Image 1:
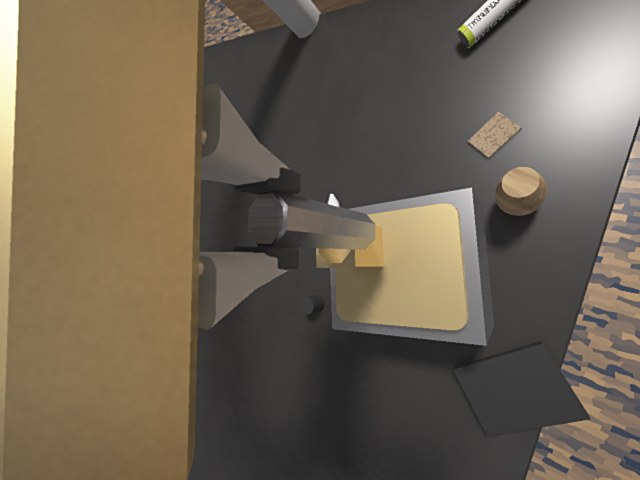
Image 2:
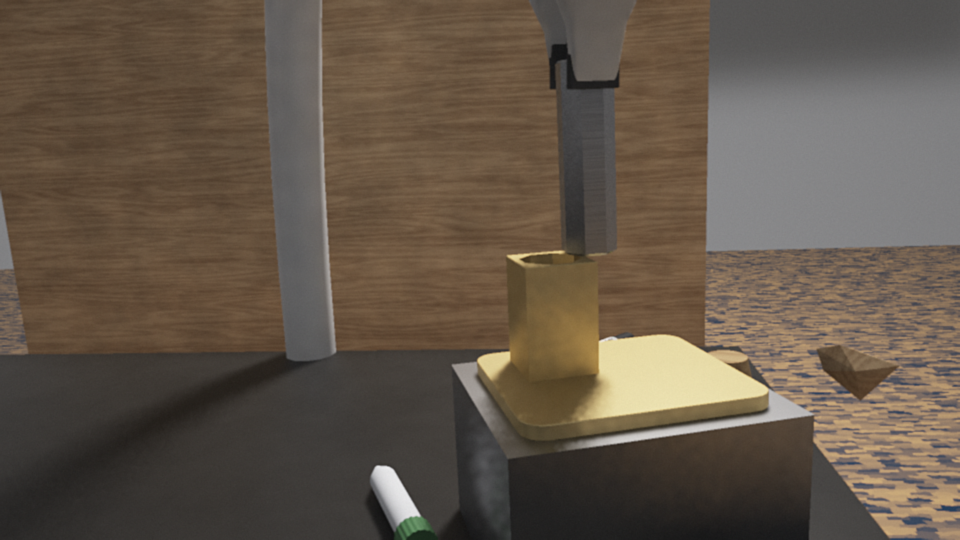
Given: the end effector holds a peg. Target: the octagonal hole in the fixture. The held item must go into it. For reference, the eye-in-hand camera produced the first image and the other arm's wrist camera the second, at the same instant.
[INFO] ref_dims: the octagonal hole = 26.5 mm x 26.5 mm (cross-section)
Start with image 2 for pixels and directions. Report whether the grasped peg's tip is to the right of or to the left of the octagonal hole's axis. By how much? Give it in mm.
right, 17.8 mm
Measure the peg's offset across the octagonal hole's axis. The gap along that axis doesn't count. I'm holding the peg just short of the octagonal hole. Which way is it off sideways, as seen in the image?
Right.
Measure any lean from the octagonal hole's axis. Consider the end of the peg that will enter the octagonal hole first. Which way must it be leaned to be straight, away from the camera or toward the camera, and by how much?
Toward the camera, 1.8°
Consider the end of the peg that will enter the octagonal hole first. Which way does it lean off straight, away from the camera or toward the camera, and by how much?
Away from the camera, 1.8°
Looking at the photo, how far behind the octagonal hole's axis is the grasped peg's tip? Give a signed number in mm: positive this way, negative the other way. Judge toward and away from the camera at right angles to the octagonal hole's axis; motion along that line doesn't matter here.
13.4
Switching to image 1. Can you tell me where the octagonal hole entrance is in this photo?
(334, 244)
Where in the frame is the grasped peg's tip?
(359, 231)
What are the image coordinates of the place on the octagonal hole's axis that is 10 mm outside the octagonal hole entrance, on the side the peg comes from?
(326, 243)
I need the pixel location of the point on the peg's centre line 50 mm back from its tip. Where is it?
(315, 225)
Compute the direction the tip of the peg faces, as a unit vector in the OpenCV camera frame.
[0.59, 0.04, 0.81]
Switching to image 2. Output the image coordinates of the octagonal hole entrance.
(550, 258)
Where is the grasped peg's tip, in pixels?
(589, 251)
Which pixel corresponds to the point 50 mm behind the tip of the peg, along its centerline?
(586, 142)
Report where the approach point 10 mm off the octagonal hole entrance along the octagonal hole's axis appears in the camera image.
(549, 236)
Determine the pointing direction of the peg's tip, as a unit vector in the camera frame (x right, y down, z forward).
[0.06, 0.97, 0.22]
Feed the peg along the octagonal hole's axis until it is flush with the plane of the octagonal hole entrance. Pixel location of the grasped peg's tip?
(589, 252)
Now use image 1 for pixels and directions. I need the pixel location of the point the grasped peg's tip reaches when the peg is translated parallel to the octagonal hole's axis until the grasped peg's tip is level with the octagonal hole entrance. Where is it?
(360, 232)
